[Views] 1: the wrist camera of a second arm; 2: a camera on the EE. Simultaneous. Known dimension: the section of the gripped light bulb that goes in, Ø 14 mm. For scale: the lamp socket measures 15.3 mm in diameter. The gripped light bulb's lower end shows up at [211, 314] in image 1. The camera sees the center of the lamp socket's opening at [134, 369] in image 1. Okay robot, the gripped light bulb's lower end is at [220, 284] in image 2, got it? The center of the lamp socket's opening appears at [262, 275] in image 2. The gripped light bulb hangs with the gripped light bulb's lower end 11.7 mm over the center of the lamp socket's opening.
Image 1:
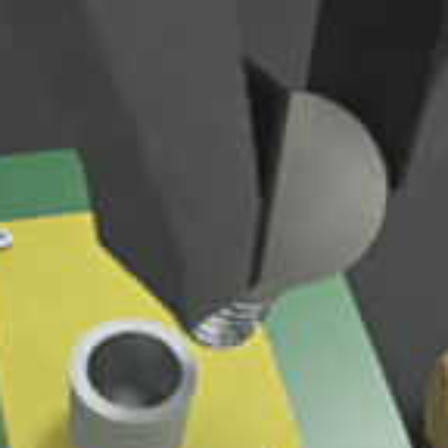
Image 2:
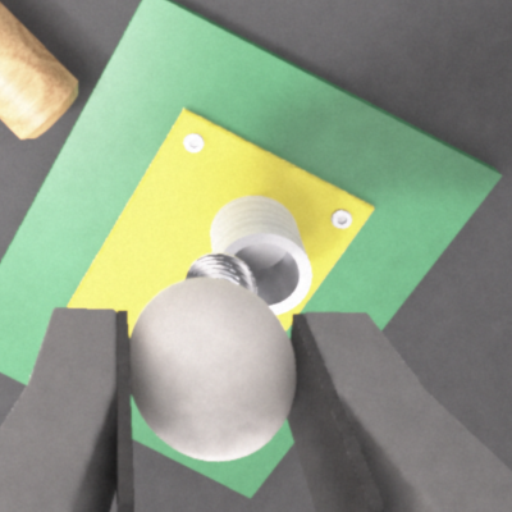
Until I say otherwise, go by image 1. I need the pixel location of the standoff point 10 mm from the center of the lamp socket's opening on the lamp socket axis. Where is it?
[139, 330]
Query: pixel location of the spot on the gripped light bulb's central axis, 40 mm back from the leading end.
[318, 138]
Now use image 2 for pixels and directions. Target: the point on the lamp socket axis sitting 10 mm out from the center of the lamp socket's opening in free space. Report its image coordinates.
[269, 304]
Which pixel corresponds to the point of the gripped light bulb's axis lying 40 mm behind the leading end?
[204, 402]
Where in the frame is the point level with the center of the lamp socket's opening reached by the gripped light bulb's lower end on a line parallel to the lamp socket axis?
[216, 251]
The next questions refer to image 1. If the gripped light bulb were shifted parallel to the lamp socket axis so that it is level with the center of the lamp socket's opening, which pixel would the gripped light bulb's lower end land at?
[202, 359]
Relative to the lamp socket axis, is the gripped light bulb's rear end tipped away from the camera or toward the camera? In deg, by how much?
toward, 1°
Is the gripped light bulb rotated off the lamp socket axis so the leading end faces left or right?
left
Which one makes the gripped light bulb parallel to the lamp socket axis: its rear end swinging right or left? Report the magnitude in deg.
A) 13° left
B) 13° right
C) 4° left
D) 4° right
A
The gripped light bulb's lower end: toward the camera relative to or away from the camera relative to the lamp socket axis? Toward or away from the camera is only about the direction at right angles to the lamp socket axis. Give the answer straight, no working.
away
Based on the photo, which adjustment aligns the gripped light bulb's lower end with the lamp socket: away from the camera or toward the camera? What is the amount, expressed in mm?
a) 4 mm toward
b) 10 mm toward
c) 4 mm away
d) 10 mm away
a
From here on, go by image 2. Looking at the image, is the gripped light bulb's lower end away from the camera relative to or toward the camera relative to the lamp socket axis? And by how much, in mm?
toward, 7 mm
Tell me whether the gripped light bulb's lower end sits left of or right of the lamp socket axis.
left
